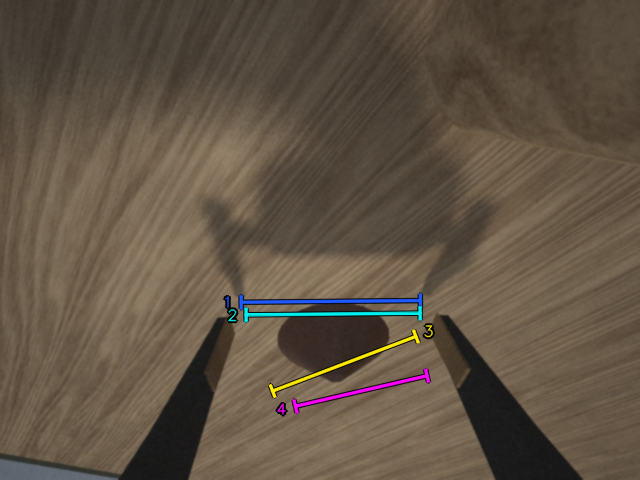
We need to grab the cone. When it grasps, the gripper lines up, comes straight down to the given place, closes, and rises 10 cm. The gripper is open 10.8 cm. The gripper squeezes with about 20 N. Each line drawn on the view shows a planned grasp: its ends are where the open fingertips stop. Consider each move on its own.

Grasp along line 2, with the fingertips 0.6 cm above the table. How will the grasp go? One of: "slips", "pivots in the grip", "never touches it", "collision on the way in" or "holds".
slips

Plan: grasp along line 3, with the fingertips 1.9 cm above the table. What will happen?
It slips out of the fingers as they lift.
